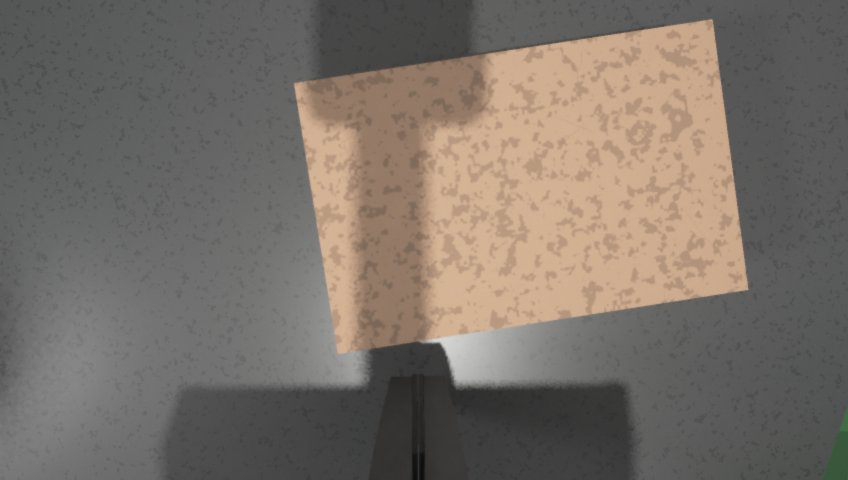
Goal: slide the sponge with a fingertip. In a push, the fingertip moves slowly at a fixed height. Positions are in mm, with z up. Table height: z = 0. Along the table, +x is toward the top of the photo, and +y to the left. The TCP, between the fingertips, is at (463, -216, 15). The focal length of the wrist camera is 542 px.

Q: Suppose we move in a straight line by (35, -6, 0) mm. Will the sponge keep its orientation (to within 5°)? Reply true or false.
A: false

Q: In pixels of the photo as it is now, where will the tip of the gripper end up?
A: (441, 267)

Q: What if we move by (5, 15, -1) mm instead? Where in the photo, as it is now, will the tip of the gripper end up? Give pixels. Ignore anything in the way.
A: (360, 379)
